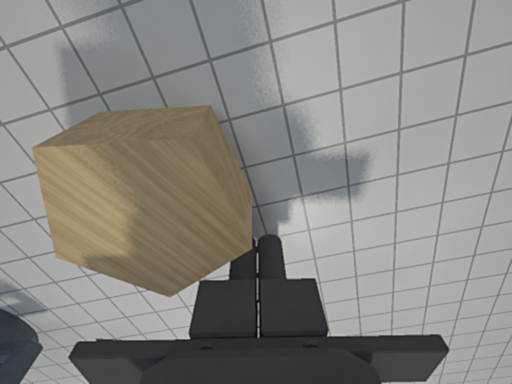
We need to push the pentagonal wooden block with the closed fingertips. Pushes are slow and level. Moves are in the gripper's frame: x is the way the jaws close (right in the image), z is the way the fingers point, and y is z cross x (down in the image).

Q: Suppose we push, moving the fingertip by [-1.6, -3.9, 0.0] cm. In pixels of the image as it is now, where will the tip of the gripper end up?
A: [222, 188]

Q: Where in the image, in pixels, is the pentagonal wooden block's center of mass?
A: [160, 198]

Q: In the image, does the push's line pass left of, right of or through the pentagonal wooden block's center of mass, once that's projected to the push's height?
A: Right of it

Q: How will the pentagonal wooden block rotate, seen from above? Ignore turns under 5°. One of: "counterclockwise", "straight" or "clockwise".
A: counterclockwise
